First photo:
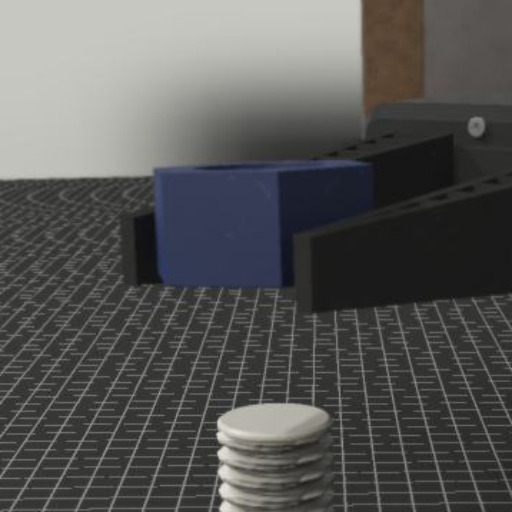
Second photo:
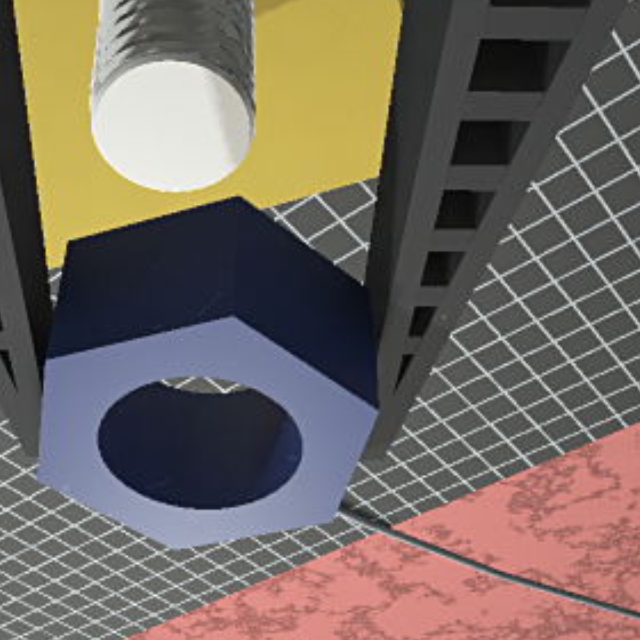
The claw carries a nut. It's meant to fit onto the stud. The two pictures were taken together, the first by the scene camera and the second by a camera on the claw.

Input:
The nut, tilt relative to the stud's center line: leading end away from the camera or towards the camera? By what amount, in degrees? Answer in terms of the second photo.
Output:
Away, 2°

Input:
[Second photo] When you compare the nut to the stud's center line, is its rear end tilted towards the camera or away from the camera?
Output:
Towards

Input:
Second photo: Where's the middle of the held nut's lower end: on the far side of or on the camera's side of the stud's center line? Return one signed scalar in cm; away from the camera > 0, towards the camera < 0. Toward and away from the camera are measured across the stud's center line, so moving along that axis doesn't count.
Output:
+0.7

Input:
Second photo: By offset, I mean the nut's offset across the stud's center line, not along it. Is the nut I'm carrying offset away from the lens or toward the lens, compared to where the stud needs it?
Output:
It's offset away from the lens.

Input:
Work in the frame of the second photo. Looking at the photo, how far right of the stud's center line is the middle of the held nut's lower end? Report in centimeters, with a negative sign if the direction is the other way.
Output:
+0.5

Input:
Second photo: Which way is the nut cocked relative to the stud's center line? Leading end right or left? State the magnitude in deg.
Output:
Right, 3°

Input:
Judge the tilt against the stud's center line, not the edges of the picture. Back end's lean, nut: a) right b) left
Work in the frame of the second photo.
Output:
b

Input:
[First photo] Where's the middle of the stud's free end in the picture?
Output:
(274, 417)

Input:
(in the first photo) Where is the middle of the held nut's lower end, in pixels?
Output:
(263, 274)

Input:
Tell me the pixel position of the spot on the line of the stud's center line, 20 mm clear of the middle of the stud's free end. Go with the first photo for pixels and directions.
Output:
(271, 320)

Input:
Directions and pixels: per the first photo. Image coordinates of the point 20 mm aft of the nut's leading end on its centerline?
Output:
(259, 168)

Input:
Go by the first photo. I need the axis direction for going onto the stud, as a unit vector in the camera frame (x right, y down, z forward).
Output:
[0.03, 0.98, 0.22]

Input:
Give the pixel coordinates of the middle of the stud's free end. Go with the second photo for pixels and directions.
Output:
(172, 129)

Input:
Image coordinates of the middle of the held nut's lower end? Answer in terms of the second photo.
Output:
(208, 328)

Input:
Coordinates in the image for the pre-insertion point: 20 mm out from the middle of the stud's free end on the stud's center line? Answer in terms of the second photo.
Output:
(169, 227)

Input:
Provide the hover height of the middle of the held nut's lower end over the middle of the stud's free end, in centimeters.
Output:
3.1 cm

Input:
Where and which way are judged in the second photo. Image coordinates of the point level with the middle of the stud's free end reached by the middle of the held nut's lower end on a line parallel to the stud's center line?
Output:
(209, 173)

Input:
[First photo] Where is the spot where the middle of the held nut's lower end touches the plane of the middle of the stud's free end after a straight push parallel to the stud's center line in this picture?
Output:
(268, 430)

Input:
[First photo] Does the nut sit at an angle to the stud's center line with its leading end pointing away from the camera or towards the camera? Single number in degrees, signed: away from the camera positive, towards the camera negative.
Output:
-3

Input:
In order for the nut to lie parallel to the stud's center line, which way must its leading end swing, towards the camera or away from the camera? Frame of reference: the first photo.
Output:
Away
